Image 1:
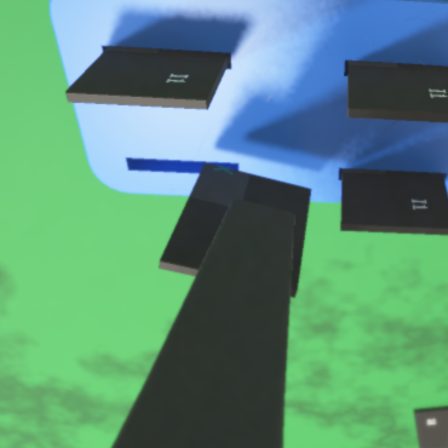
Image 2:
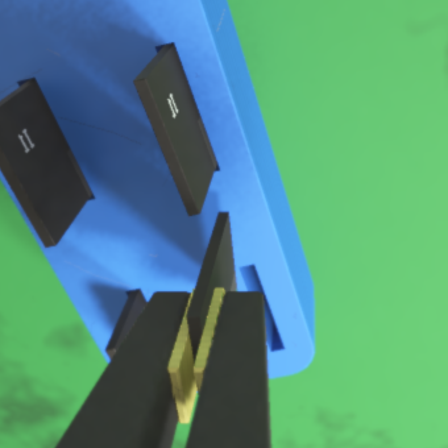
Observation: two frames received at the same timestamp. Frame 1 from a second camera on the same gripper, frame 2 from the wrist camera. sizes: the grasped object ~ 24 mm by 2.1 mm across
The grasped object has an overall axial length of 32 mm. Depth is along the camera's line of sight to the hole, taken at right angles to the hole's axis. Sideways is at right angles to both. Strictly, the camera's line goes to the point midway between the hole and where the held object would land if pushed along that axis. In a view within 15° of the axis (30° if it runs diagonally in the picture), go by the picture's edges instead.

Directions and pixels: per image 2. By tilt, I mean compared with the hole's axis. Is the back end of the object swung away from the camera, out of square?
Yes
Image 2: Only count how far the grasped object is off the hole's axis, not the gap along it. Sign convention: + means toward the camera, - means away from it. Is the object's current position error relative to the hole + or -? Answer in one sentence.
The error is +.
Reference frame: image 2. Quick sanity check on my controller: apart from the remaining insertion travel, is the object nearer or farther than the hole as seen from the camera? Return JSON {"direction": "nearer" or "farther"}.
{"direction": "nearer"}
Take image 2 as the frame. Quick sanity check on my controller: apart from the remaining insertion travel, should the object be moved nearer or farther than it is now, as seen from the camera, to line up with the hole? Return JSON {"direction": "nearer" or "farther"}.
{"direction": "farther"}
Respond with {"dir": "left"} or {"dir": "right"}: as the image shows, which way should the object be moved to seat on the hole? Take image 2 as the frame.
{"dir": "right"}
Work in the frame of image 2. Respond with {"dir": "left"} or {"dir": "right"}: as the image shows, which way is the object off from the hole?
{"dir": "left"}
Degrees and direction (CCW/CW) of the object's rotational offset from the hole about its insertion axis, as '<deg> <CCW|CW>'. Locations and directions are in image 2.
13 CW
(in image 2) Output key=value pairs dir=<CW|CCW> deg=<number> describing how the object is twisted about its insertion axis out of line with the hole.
dir=CW deg=13
